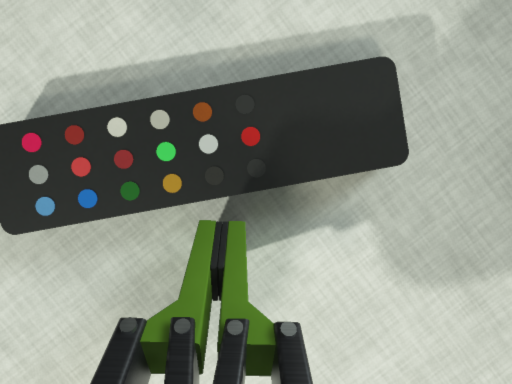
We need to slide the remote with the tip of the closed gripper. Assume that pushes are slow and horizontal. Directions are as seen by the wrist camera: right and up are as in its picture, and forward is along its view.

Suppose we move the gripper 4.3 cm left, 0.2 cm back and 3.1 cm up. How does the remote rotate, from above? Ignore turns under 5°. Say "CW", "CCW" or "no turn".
CW
